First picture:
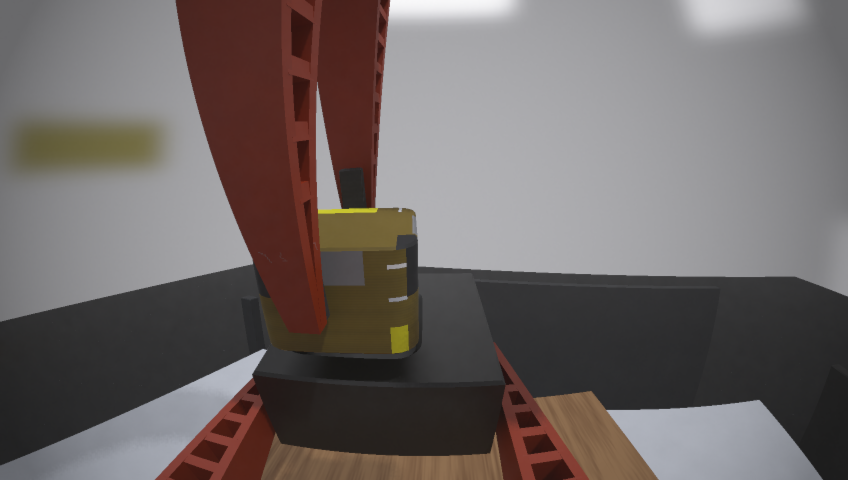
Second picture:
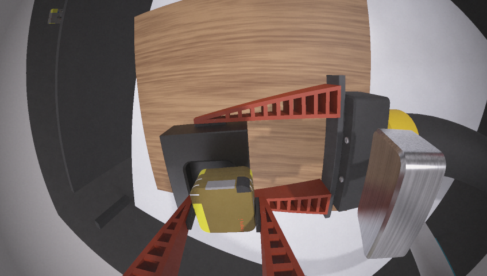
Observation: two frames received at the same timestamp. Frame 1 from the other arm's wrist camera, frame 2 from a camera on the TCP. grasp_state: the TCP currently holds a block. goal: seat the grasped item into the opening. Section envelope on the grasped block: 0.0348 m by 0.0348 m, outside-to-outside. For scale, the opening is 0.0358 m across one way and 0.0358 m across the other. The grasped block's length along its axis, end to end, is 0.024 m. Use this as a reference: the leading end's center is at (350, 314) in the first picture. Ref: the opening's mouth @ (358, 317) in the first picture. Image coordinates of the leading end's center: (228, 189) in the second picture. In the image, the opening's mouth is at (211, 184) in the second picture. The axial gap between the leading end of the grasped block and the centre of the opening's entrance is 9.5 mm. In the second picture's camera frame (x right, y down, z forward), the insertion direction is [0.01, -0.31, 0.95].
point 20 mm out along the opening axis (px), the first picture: (352, 256)
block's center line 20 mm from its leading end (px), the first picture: (342, 239)
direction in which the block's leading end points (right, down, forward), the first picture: [0.00, 0.95, 0.30]
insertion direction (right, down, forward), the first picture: [0.00, 0.94, 0.33]
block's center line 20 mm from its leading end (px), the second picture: (224, 208)
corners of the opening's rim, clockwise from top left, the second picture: (183, 163), (233, 161), (237, 203), (192, 203)
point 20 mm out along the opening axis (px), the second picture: (206, 200)
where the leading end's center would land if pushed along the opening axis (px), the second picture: (229, 182)
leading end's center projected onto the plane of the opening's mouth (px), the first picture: (353, 343)

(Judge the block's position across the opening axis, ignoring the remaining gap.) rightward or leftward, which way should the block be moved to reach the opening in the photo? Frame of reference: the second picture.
leftward

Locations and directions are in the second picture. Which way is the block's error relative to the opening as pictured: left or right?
Right

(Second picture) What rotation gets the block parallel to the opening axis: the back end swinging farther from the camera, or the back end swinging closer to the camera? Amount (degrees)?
closer, 1 degree

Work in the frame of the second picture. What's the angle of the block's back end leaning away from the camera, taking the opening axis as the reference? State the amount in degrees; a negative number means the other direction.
1

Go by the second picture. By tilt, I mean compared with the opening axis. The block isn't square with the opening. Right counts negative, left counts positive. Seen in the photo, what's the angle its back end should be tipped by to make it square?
-2°

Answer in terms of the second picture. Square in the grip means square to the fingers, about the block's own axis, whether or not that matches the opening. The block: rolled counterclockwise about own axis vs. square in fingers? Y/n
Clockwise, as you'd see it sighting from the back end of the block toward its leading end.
yes

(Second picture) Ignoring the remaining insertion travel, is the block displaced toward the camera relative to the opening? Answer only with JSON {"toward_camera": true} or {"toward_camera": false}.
{"toward_camera": true}

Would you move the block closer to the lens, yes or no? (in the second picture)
No

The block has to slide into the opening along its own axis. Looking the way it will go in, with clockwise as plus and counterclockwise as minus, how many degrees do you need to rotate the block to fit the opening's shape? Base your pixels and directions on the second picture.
+2°

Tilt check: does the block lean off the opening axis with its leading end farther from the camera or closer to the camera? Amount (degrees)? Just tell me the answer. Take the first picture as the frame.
closer, 2 degrees
